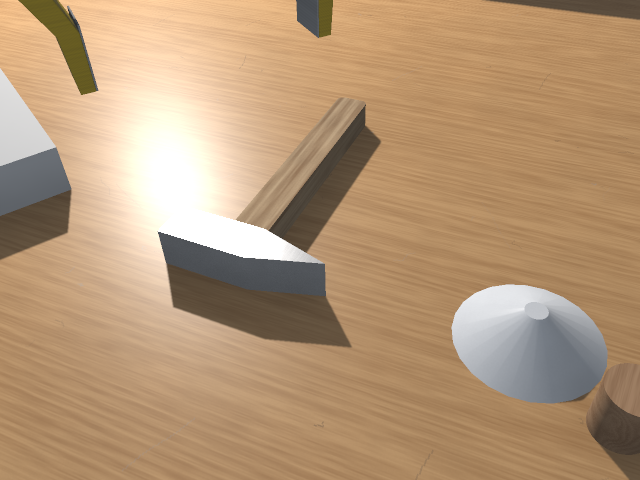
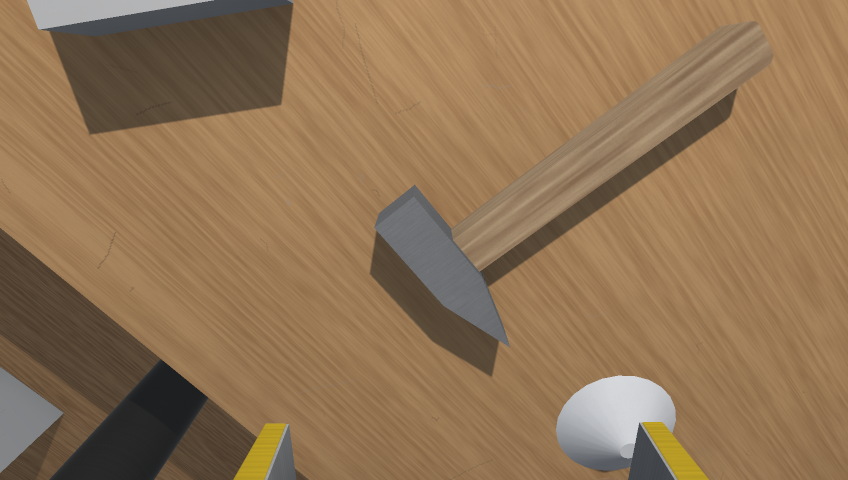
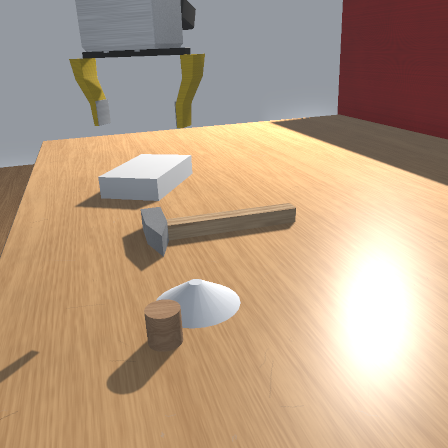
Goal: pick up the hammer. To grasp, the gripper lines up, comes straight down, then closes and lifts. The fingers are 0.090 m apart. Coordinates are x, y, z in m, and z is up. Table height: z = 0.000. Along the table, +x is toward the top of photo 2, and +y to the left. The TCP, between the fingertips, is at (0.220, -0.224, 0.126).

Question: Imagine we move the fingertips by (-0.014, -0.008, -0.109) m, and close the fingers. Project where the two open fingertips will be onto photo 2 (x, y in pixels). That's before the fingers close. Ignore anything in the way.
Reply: (370, 304) and (550, 303)

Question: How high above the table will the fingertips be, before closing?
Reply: 0.017 m

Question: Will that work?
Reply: Yes.

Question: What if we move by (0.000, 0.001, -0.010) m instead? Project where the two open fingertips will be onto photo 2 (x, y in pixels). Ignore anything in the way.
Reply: (299, 425) and (614, 424)
